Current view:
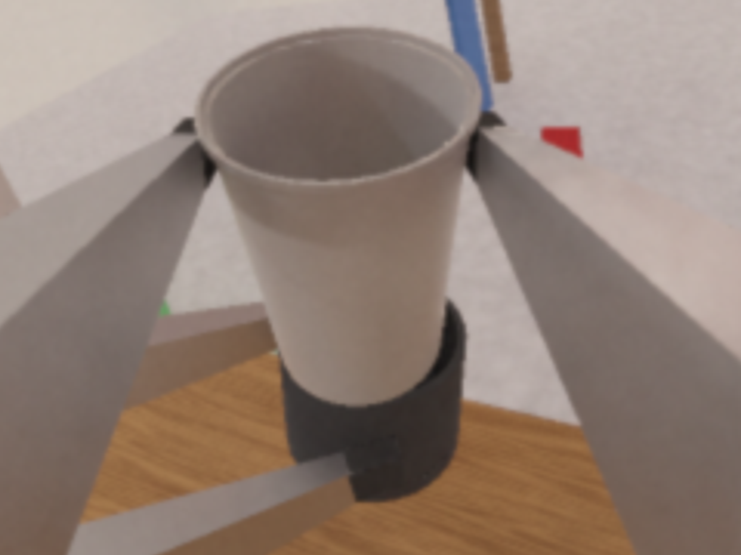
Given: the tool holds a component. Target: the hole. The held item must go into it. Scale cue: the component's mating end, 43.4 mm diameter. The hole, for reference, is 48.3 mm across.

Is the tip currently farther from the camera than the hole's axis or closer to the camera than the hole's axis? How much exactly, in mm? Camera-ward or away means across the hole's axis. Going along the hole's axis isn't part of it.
Closer, 5.5 mm
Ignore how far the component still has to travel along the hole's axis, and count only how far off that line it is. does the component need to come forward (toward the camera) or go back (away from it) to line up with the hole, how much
back, 5.5 mm
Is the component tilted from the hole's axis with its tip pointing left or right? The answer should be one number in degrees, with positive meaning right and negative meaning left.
3
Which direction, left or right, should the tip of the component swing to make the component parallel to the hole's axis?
Left
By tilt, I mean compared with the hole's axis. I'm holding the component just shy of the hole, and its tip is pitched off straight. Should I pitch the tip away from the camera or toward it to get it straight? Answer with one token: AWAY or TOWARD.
TOWARD
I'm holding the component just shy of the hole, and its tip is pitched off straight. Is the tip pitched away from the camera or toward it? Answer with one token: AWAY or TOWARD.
AWAY
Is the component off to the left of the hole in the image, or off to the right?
It's off to the left.
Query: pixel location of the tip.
(359, 333)
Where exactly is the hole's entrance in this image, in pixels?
(371, 329)
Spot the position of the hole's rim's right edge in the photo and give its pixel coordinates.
(457, 328)
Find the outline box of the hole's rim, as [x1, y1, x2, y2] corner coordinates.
[285, 275, 458, 396]
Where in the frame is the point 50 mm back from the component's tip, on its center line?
(346, 195)
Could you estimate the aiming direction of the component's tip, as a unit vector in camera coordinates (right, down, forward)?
[0.06, 0.79, 0.61]
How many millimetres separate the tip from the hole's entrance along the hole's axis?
3.8 mm
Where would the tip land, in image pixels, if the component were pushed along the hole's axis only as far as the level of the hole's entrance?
(360, 343)
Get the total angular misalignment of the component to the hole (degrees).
10 deg
